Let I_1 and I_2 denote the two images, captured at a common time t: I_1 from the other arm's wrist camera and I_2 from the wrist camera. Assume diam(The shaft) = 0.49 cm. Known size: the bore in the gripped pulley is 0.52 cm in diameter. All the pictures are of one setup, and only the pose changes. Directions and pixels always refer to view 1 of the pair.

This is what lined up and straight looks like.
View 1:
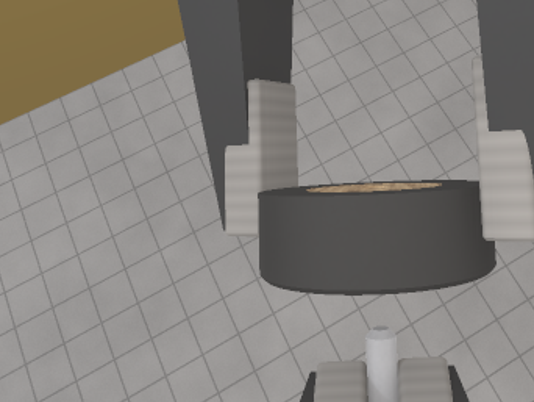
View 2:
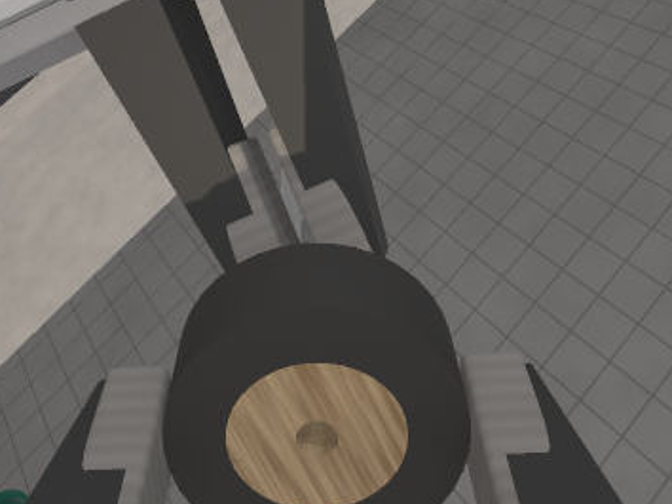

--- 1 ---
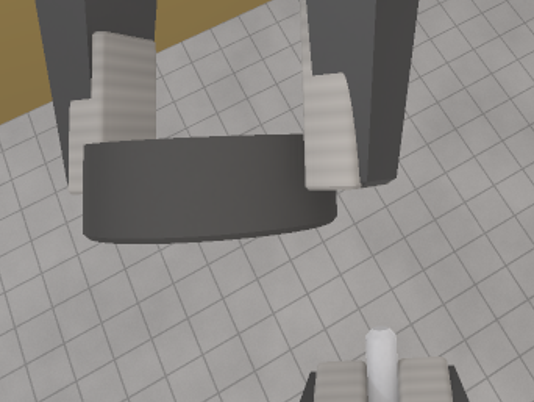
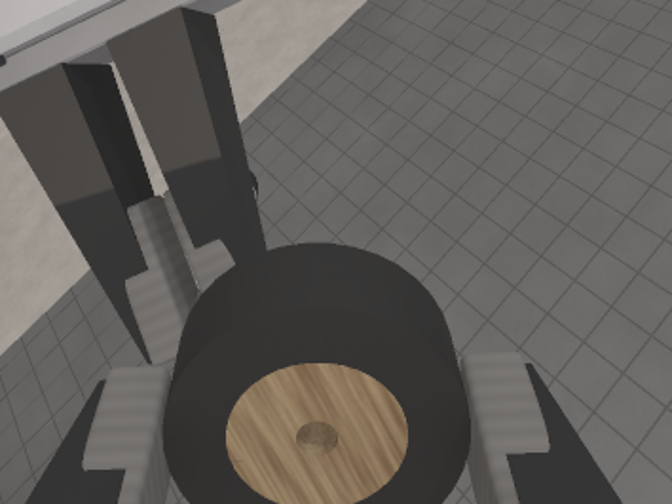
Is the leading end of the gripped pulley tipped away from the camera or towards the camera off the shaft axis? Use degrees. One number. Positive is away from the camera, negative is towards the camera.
0
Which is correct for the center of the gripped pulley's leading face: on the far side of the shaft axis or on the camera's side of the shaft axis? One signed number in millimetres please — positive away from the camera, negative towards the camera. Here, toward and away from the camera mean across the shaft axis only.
-3.1

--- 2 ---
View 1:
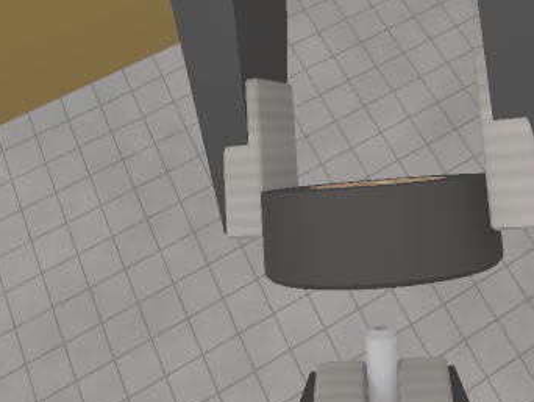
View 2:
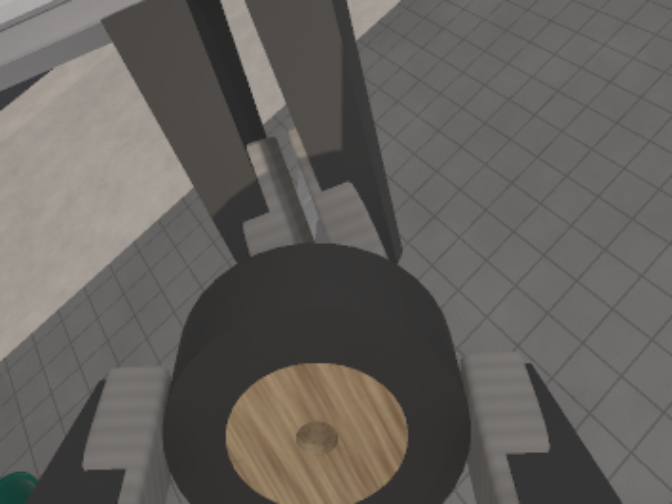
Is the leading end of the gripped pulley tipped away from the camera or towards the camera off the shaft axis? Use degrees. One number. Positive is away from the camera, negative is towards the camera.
-1
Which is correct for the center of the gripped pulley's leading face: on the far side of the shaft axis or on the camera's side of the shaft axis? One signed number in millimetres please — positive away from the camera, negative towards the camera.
-1.3
